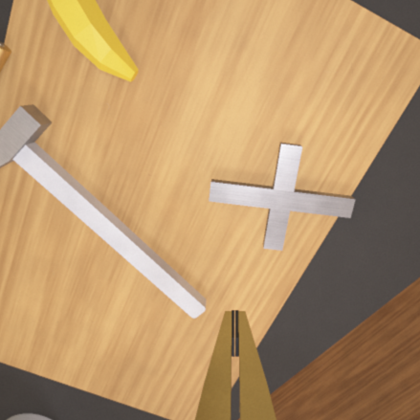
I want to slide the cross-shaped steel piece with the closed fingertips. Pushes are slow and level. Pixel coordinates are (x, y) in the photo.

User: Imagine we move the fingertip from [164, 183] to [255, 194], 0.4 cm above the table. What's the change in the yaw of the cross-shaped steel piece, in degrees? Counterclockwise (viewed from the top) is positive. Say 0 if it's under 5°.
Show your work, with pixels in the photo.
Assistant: In the photo, it goes mostly right.
The center of mass is at [281, 198].
The push's line passes through the center of mass.
Pushing right, through the center of mass, slides it with almost no turn.
Answer: 0
